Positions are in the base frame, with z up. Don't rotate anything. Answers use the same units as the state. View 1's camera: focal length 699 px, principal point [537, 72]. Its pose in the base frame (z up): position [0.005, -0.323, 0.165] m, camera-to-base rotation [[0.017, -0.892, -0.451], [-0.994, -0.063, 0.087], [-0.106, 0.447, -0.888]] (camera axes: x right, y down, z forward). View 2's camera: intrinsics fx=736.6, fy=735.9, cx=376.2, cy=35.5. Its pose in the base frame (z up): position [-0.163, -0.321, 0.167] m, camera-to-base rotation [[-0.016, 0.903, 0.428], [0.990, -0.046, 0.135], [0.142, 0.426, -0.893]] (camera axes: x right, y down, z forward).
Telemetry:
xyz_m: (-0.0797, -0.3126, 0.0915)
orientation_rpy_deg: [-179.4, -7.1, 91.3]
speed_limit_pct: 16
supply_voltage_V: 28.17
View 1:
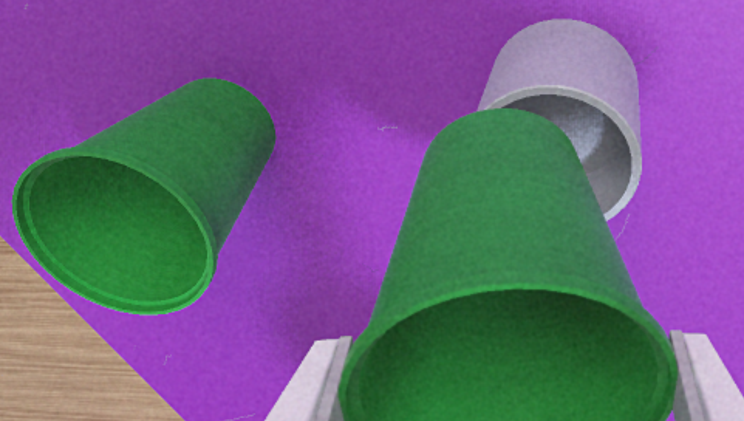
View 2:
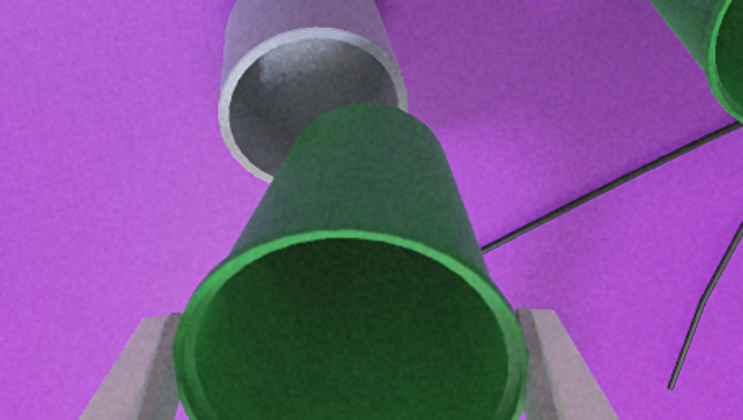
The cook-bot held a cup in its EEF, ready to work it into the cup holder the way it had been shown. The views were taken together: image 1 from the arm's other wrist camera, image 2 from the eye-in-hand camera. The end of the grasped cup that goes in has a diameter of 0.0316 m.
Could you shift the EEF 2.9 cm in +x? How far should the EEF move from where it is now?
(0.0290, 0.0000, 0.0000)

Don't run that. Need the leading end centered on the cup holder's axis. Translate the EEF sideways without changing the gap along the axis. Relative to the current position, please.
(-0.0062, -0.0093, 0.0000)
